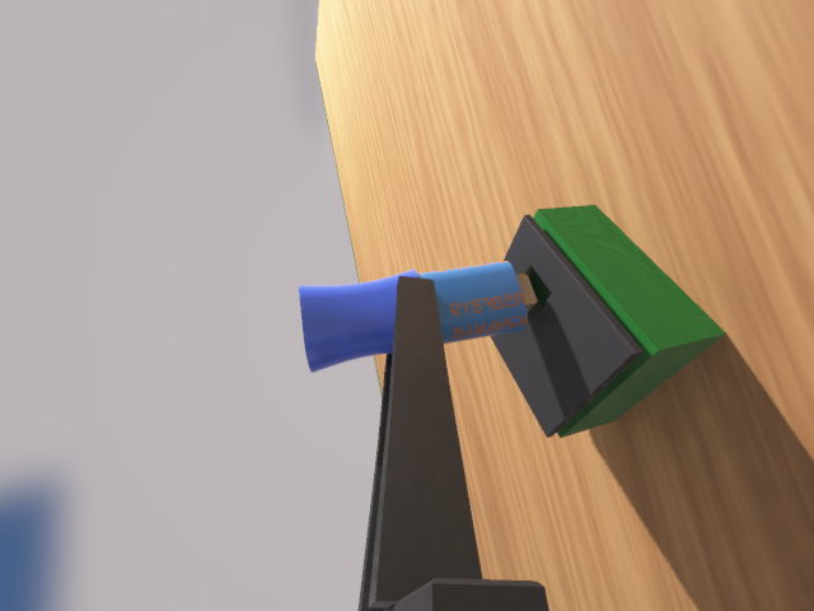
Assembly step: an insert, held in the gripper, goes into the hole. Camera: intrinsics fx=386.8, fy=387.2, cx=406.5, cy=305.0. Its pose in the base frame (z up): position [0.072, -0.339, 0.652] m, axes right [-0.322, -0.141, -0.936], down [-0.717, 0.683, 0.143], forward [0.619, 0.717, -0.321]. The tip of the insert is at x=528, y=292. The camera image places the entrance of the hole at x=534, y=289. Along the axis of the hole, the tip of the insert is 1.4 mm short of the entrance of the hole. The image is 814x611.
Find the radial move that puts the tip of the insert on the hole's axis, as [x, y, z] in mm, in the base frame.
[-0.2, -1.6, 0.0]
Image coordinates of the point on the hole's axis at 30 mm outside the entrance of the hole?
x=451, y=302
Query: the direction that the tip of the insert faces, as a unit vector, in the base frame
[-0.11, -0.14, -0.98]
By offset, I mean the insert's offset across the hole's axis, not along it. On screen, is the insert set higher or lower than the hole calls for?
lower
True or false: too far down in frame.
True
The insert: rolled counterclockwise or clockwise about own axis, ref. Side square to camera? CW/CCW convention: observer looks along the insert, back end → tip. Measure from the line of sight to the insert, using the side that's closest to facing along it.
Counterclockwise
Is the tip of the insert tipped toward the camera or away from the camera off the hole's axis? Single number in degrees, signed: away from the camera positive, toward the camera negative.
-10
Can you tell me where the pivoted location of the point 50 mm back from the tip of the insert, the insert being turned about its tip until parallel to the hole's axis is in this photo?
x=382, y=316
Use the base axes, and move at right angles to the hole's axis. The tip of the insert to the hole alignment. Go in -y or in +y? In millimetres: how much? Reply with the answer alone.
-y, 1.6 mm
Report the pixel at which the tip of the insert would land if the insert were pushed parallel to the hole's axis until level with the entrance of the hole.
x=532, y=292
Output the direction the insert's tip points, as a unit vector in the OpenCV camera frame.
[0.98, -0.15, 0.15]
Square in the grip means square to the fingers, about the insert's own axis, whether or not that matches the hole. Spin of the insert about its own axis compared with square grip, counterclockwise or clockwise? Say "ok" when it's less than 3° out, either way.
Clockwise
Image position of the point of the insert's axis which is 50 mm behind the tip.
x=377, y=317
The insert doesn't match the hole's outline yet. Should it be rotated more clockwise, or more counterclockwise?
It should be rotated more counterclockwise.
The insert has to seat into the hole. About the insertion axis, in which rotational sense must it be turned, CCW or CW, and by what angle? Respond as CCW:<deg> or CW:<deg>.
CCW:15
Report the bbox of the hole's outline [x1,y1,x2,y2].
[520, 266, 550, 312]
